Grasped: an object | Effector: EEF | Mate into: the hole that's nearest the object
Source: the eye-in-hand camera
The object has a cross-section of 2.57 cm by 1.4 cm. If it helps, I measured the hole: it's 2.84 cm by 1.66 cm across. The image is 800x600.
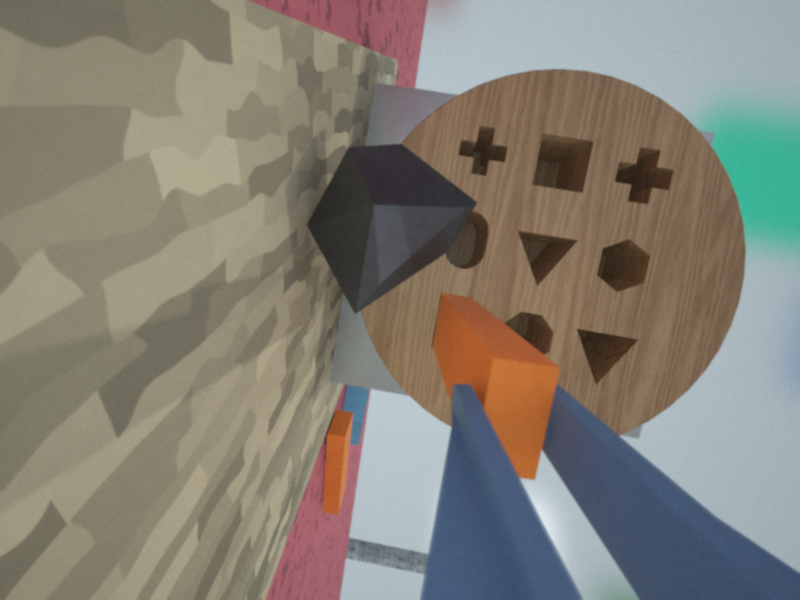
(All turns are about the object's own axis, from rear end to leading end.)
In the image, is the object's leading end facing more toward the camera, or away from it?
Away
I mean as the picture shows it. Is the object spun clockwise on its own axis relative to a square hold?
Yes
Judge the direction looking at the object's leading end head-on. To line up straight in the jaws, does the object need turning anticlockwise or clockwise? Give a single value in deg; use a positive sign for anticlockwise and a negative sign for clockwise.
-9
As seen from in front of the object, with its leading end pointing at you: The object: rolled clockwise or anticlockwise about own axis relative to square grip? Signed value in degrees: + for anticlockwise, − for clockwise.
+9
